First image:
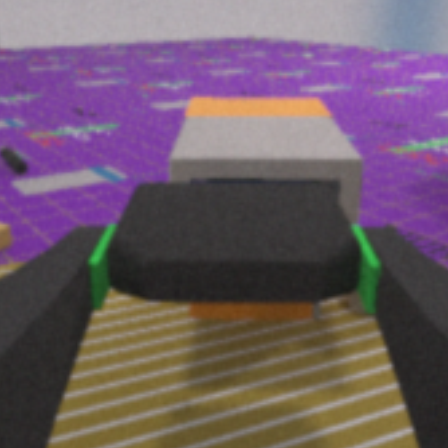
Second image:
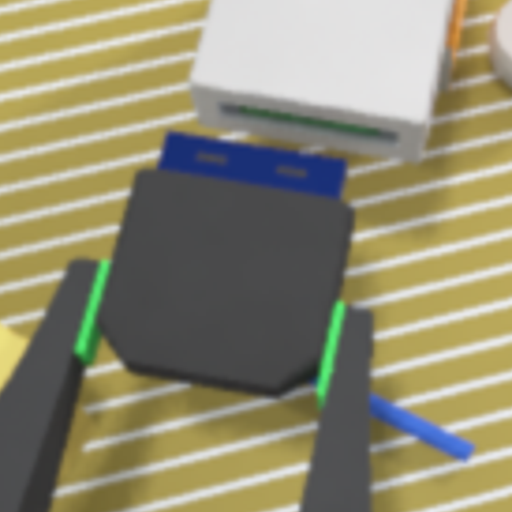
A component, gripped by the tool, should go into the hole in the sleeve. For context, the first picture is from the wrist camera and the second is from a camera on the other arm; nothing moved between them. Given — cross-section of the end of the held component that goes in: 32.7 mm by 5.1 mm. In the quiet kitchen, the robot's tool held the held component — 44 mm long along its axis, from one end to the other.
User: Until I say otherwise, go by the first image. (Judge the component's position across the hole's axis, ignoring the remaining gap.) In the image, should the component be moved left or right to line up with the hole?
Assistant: Right
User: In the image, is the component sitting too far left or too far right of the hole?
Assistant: Left
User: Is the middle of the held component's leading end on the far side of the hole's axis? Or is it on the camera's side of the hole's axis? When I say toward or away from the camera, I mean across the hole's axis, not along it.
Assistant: Camera's side
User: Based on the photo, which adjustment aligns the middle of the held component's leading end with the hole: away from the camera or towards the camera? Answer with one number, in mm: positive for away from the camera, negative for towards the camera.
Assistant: 3
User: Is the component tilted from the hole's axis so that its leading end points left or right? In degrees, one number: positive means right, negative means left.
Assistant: 0
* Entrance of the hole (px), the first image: (265, 191)
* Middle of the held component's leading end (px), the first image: (233, 193)
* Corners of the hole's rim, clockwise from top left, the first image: (190, 178), (340, 179), (339, 204), (190, 203)
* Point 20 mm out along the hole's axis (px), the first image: (269, 222)
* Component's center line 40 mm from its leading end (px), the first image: (233, 271)
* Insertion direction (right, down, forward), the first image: [0.02, -0.35, 0.94]
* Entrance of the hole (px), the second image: (307, 124)
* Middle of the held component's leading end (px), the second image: (258, 151)
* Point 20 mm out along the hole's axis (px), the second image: (284, 222)
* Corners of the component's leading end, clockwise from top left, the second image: (167, 129), (347, 159), (348, 173), (171, 143)
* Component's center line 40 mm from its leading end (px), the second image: (206, 359)
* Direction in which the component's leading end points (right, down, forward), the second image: [0.17, -0.91, 0.37]
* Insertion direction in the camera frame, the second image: [0.18, -0.91, 0.36]
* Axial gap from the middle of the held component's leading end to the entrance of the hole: 8 mm
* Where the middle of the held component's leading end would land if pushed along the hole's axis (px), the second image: (268, 112)
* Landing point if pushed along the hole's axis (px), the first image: (233, 182)
